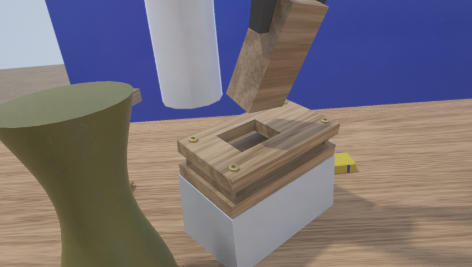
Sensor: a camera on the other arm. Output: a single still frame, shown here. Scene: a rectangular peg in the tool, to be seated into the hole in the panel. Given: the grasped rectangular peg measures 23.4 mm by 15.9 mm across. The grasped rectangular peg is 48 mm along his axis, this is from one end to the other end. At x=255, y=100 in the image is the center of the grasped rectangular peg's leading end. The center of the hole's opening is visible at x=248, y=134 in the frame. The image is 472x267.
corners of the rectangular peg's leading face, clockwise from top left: x=226, y=93, x=260, y=88, x=282, y=106, x=248, y=113
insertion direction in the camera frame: [-0.01, 0.86, 0.52]
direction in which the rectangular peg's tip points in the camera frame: [-0.31, 0.78, 0.55]
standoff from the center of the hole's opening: 15.7 mm
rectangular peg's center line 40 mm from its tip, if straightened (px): x=259, y=9

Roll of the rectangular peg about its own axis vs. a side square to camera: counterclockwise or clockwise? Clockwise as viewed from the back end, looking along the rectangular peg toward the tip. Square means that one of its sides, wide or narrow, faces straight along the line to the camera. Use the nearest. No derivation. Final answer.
clockwise

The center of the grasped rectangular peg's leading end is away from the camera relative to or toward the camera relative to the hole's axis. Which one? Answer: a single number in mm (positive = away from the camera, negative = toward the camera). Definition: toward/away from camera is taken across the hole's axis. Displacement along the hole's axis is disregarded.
4.9

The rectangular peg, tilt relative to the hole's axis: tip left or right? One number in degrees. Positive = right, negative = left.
-17

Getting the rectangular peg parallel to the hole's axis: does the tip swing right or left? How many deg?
right, 17°
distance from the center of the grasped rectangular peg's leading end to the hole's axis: 5.4 mm
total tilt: 17°
